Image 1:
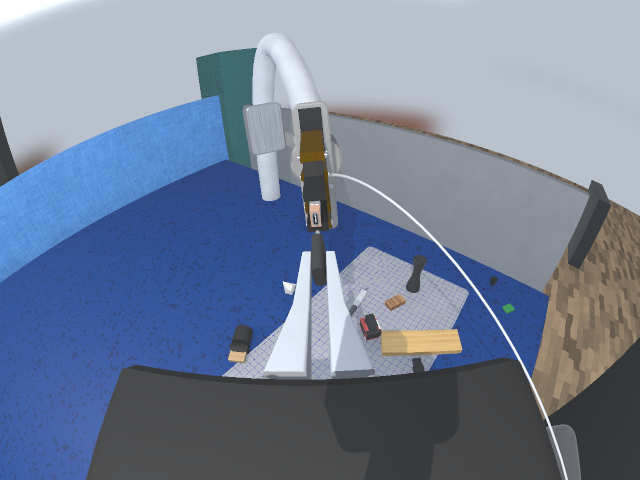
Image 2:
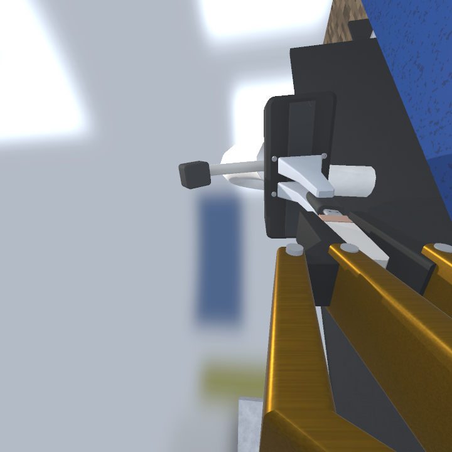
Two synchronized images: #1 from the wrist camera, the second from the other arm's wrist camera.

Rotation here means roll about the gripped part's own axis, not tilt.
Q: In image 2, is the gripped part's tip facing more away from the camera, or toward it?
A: Toward
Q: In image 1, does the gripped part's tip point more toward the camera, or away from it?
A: Away
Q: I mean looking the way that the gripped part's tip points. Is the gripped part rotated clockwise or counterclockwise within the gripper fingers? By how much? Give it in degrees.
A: Counterclockwise, 9°
